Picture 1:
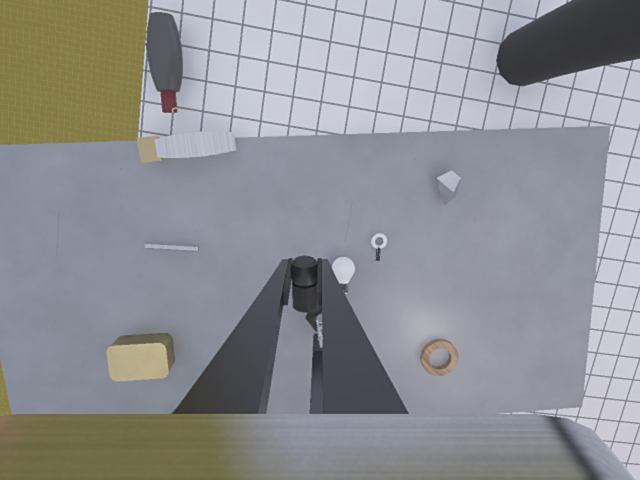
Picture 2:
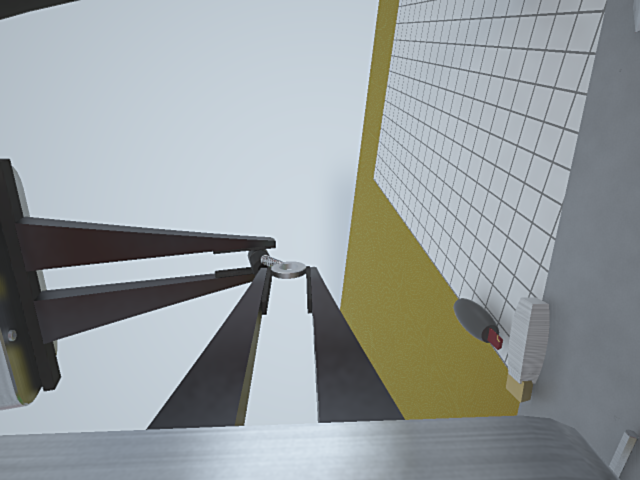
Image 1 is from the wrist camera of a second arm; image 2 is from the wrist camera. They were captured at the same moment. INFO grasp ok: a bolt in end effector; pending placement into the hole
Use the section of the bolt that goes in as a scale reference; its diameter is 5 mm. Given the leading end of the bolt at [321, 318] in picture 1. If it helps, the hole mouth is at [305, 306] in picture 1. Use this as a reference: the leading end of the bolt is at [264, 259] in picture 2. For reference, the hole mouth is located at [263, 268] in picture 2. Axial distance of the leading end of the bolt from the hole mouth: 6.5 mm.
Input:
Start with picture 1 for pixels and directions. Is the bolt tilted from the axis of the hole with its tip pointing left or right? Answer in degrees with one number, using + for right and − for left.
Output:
-2.9
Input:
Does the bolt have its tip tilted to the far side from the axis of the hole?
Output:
no
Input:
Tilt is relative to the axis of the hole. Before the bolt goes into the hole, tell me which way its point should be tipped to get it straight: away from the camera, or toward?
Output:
Away
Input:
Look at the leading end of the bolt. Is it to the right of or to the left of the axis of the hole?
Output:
right
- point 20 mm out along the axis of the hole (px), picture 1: [305, 342]
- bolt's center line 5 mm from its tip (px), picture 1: [321, 324]
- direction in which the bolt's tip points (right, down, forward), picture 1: [-0.04, -0.73, -0.68]
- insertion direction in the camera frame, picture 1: [0.00, -0.94, -0.34]
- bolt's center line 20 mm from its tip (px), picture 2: [286, 268]
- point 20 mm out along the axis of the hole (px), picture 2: [269, 283]
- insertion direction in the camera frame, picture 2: [-0.27, -0.29, 0.92]
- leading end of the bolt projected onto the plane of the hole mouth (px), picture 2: [263, 255]
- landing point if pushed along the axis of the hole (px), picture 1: [321, 306]
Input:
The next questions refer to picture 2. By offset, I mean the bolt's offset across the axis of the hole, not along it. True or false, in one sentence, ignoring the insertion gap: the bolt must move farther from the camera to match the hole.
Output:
True, it must move farther from the camera.
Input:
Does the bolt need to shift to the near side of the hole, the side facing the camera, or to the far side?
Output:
far
